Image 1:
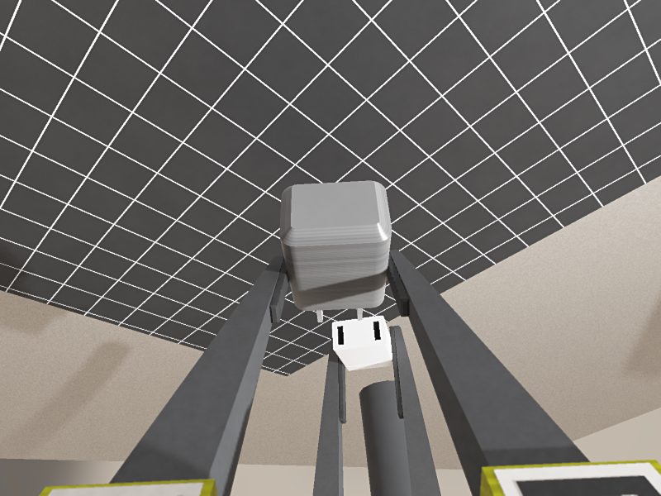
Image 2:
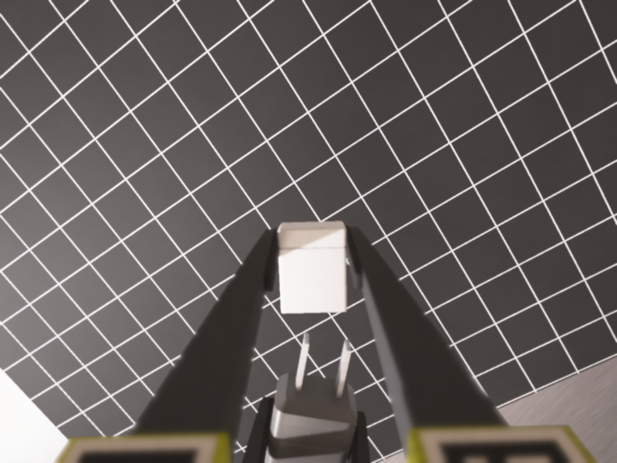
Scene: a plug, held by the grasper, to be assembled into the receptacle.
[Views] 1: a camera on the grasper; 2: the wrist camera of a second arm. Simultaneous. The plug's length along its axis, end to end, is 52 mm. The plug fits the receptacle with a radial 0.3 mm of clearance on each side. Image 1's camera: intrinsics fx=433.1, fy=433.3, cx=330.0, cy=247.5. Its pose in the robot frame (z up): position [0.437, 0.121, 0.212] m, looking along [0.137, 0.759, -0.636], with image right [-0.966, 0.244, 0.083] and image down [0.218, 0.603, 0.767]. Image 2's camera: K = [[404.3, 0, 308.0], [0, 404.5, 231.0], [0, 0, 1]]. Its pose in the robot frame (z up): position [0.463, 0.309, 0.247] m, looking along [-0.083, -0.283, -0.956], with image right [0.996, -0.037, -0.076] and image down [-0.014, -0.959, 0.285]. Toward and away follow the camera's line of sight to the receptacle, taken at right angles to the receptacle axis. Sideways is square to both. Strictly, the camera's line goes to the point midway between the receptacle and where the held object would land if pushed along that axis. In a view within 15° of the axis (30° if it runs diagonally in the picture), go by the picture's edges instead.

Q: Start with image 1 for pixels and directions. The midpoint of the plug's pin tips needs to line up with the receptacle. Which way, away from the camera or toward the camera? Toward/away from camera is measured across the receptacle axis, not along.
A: toward
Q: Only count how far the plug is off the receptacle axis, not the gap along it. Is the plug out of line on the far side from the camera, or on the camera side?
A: On the far side from the camera, 3.7 mm.
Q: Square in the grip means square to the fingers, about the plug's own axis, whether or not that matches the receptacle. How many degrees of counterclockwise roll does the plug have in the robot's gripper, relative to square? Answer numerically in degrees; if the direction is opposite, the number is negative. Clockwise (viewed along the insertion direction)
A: 0.0
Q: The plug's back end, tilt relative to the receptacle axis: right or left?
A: right
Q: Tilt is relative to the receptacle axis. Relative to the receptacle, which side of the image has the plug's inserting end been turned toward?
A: Left
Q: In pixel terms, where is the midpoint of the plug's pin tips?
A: [339, 313]
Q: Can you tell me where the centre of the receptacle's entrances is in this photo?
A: [358, 332]
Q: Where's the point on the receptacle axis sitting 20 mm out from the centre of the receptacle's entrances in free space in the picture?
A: [346, 309]
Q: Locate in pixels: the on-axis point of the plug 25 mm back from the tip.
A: [337, 270]
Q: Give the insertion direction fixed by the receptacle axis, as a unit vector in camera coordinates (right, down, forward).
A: [0.23, 0.52, 0.82]
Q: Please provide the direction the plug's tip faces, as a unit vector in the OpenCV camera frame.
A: [0.04, 0.60, 0.80]
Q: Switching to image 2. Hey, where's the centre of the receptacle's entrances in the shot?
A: [314, 305]
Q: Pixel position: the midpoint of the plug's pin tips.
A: [327, 340]
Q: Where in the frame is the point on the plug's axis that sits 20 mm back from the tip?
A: [316, 396]
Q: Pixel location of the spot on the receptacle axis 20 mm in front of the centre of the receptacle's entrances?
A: [315, 368]
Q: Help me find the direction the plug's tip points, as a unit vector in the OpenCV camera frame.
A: [0.17, -0.95, -0.25]
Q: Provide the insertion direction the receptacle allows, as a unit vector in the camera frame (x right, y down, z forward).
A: [-0.03, -0.98, -0.19]
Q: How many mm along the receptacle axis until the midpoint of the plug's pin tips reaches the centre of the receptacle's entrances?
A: 12.4 mm
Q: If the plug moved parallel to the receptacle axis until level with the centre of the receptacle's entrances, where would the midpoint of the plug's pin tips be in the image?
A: [326, 302]
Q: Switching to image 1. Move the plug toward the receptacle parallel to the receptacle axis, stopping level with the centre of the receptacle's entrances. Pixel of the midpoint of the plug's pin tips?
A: [347, 327]
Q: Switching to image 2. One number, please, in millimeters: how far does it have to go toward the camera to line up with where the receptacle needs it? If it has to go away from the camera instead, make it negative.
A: +2.5 mm
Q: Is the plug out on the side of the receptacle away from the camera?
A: Yes
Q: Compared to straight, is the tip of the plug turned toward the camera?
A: Yes
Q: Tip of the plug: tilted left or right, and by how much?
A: Right by 11.4°
